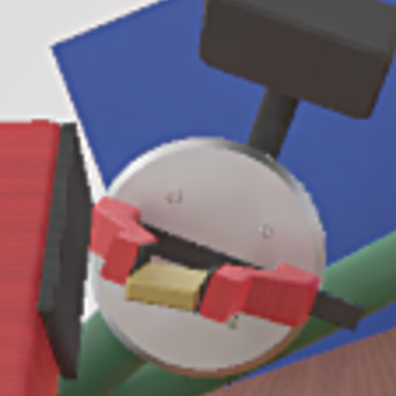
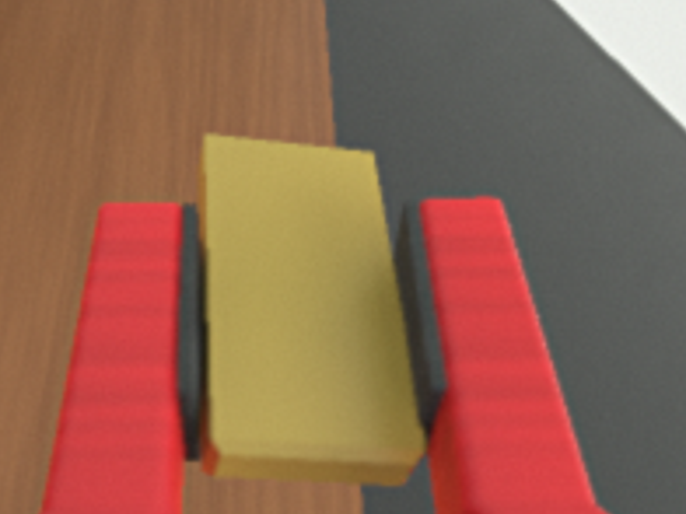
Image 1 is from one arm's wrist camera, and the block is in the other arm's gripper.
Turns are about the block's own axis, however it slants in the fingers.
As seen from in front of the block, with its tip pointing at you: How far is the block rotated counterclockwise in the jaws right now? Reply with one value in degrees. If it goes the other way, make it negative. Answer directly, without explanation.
+11

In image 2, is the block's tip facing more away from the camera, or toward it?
Away

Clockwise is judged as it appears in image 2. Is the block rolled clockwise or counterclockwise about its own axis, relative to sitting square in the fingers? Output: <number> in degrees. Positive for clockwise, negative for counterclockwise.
+11
